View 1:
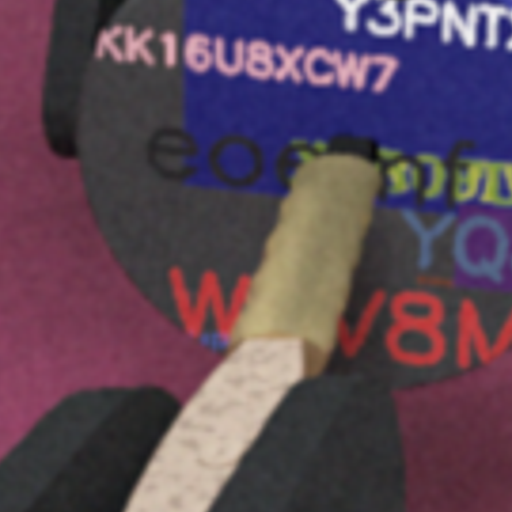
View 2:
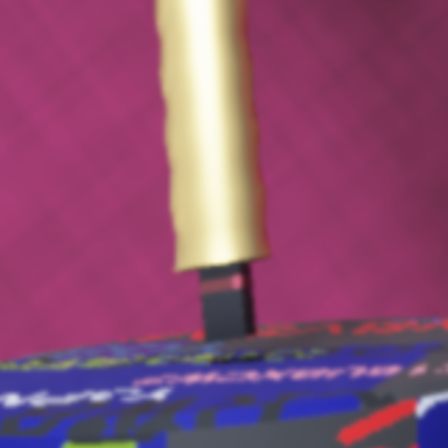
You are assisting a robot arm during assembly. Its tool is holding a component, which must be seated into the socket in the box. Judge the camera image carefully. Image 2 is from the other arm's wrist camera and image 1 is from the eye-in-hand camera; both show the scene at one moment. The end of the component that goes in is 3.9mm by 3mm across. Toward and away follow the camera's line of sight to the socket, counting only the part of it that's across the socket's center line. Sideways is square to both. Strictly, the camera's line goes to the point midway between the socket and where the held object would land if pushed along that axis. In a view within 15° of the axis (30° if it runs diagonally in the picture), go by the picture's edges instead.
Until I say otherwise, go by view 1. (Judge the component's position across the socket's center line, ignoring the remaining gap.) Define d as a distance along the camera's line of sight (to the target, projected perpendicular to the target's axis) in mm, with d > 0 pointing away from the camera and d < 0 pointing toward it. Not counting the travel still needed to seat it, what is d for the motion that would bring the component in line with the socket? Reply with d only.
1
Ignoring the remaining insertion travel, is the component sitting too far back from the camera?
No.
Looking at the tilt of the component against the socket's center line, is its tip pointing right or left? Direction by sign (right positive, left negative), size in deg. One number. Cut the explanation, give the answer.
-9
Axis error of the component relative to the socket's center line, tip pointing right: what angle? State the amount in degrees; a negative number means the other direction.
-9
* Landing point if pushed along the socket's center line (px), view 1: x=356, y=137
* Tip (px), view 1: x=350, y=145
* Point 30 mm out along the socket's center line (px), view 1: x=229, y=327
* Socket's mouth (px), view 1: x=356, y=149
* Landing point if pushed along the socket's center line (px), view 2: x=230, y=362
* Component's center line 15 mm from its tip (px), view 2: x=215, y=156
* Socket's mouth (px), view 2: x=237, y=360
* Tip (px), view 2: x=231, y=339
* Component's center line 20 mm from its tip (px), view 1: x=305, y=273
